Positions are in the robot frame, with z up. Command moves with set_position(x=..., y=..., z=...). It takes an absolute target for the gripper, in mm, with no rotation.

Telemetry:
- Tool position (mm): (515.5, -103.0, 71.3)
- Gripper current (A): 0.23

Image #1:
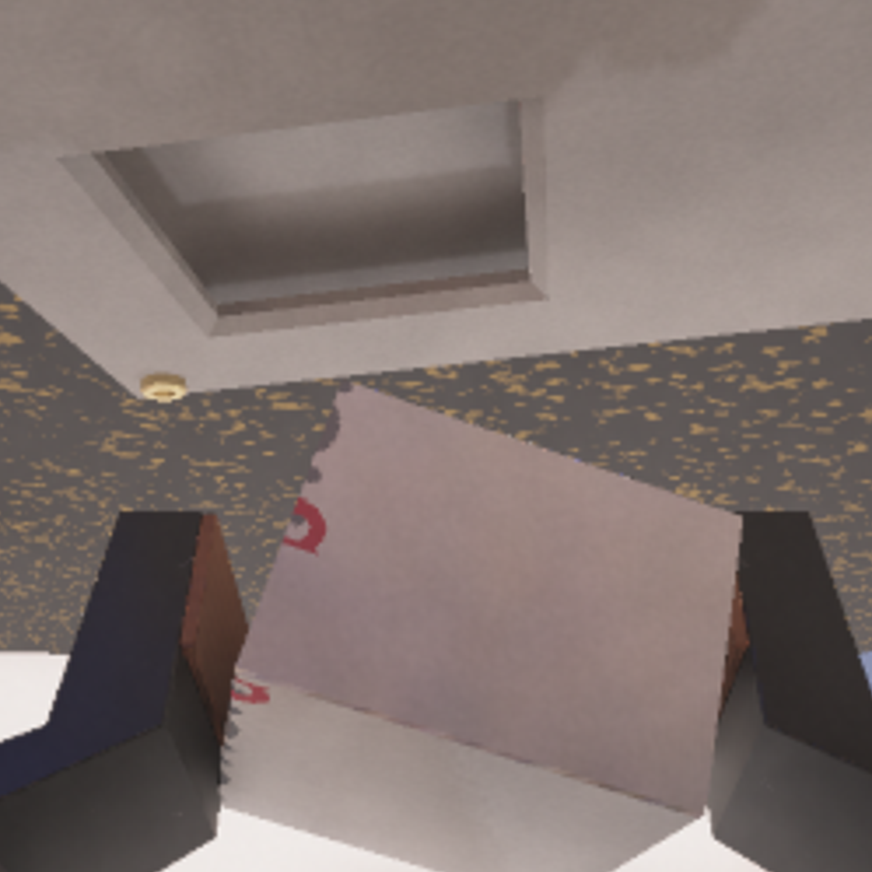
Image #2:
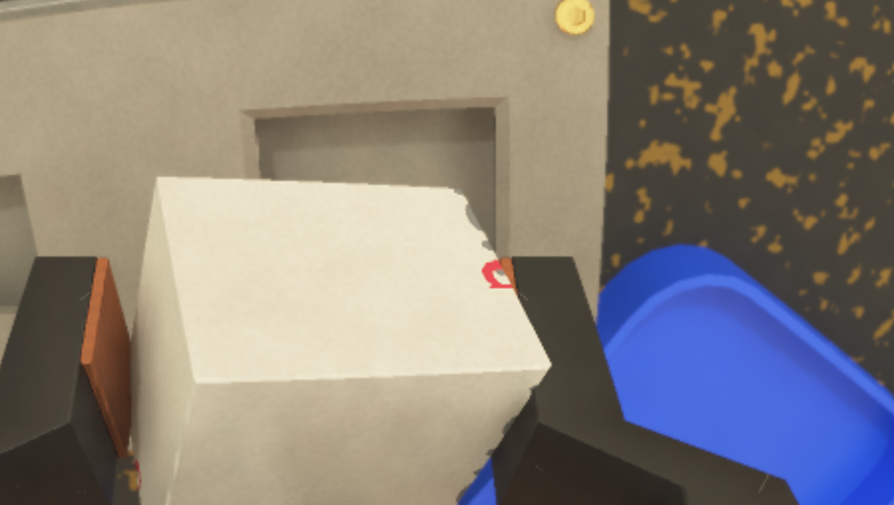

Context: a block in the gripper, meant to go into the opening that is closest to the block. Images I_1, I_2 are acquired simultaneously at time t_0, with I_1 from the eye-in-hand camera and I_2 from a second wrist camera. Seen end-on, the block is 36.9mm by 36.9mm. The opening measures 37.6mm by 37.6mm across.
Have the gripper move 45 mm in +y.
set_position(x=515.5, y=-58.0, z=71.3)
